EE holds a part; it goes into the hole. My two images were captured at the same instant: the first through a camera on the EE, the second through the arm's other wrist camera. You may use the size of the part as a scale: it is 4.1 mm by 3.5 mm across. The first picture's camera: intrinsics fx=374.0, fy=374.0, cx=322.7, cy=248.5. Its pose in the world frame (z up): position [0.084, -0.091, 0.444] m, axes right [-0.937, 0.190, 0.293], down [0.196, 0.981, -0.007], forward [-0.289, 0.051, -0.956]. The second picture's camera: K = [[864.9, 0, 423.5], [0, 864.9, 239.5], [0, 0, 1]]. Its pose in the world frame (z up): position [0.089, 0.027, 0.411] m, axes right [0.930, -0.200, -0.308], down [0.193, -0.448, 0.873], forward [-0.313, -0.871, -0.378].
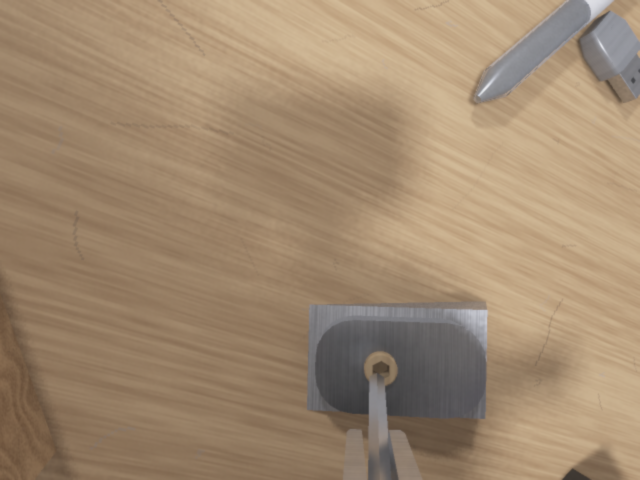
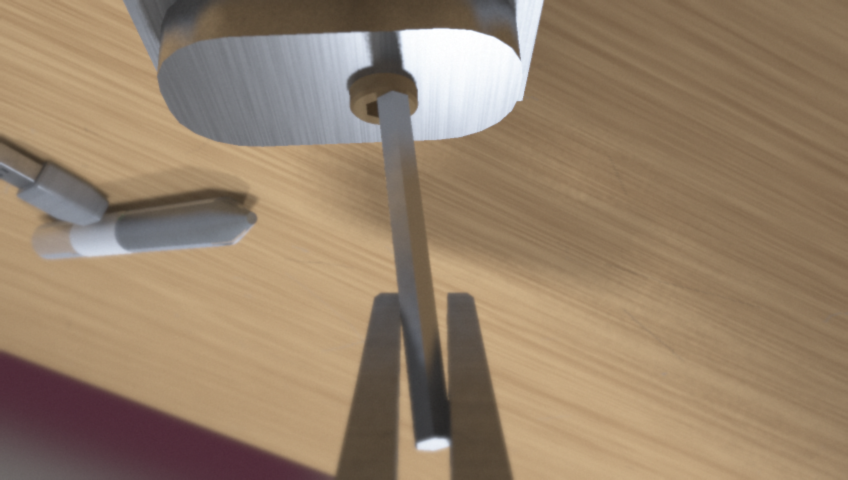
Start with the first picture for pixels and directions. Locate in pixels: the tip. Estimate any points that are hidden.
[376, 380]
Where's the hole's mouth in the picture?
[381, 370]
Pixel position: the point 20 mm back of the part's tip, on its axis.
[378, 428]
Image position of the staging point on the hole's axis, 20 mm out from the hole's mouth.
[390, 402]
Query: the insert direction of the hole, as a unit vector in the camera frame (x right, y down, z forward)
[0.07, 0.02, 1.00]
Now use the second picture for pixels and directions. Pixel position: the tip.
[392, 100]
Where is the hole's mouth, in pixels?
[384, 108]
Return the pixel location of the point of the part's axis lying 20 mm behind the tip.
[410, 248]
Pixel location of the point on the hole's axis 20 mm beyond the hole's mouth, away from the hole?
[390, 265]
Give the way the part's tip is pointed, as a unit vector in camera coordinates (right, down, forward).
[-0.11, -0.85, 0.51]
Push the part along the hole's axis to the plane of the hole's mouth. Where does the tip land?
[392, 97]
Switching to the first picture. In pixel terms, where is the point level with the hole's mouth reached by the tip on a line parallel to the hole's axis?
[376, 379]
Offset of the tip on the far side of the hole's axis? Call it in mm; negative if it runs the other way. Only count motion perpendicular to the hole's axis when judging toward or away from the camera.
+1.9
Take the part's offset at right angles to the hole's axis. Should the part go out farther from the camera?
No
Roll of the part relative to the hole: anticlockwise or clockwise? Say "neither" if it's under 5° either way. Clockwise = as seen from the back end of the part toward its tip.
neither
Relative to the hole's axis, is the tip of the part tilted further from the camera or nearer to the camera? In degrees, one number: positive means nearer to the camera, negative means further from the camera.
+7
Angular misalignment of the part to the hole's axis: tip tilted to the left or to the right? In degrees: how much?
Right, 5°
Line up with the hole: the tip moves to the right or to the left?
Right
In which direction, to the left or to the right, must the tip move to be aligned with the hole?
Right
